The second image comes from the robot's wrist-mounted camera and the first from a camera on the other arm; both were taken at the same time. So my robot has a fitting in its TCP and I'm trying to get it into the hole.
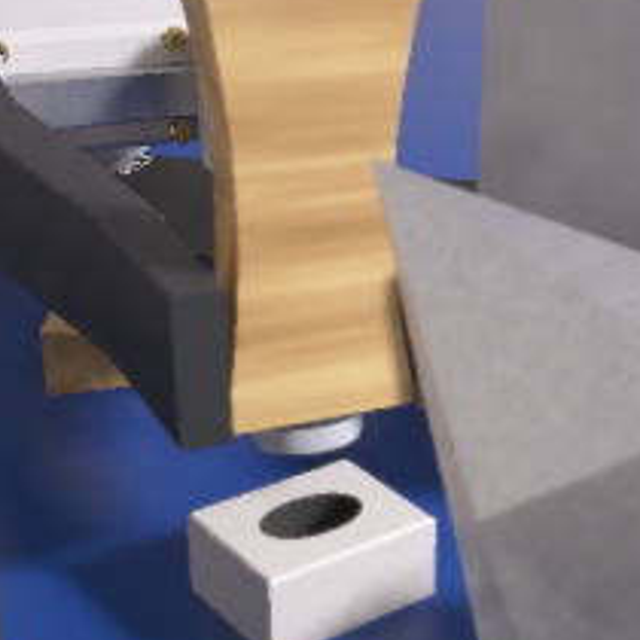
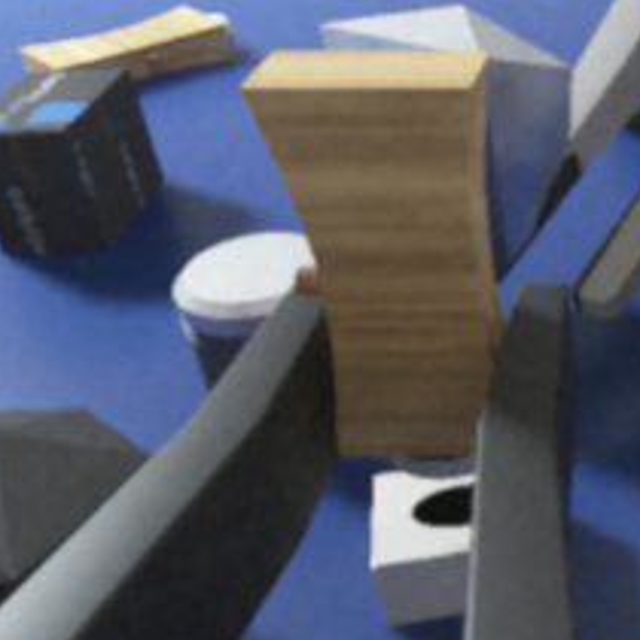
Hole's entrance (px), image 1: (311,515)
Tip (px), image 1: (308,436)
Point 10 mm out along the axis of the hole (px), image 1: (309,449)
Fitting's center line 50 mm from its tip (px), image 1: (300,45)
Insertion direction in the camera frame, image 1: [-0.03, 0.87, 0.50]
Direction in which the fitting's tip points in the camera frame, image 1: [-0.03, 0.87, 0.50]
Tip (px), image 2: (445,460)
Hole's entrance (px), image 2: (462,504)
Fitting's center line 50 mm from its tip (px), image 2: (381,133)
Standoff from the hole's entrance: 11 mm
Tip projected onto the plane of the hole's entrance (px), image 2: (456,514)
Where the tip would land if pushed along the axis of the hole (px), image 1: (309,507)
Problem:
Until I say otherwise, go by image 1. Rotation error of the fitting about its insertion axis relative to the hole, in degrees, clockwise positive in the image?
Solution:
+14
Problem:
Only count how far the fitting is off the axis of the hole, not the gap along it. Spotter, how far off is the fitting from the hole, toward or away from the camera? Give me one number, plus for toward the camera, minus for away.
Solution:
-2 mm
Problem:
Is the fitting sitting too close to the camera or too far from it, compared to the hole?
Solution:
Too far
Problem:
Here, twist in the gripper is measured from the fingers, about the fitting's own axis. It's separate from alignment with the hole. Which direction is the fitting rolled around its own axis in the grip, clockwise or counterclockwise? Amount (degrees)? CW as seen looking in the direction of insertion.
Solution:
0 deg
